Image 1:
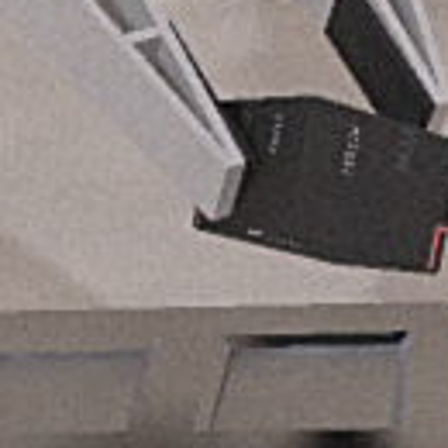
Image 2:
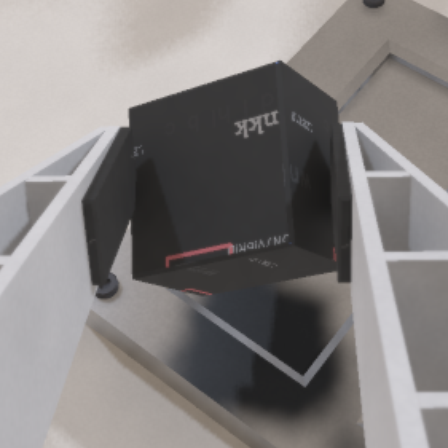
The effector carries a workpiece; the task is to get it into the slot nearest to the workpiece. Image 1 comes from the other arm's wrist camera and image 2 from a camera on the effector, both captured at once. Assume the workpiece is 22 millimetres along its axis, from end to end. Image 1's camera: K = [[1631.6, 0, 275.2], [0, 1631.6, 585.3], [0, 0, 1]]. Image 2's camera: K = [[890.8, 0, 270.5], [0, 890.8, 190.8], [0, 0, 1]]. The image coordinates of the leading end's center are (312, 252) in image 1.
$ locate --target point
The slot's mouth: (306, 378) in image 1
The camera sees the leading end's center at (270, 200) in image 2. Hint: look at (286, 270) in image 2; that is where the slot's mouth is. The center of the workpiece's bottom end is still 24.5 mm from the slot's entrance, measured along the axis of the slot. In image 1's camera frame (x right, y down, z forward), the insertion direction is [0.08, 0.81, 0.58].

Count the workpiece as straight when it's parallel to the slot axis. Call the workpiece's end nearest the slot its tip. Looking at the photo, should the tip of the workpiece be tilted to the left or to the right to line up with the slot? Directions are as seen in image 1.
To the right.

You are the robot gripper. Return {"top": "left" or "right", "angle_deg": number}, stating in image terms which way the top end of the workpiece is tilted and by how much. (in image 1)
{"top": "right", "angle_deg": 16}

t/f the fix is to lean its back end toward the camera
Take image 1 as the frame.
true
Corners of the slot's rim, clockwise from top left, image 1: (230, 339), (399, 336), (389, 422), (206, 424)
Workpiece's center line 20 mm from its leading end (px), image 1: (336, 134)
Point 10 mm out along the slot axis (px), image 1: (302, 328)
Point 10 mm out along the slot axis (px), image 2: (284, 247)
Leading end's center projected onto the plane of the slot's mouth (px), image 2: (275, 263)
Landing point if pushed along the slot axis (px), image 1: (321, 379)

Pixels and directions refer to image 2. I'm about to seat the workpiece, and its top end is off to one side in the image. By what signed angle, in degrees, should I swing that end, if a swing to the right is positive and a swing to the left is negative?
28°
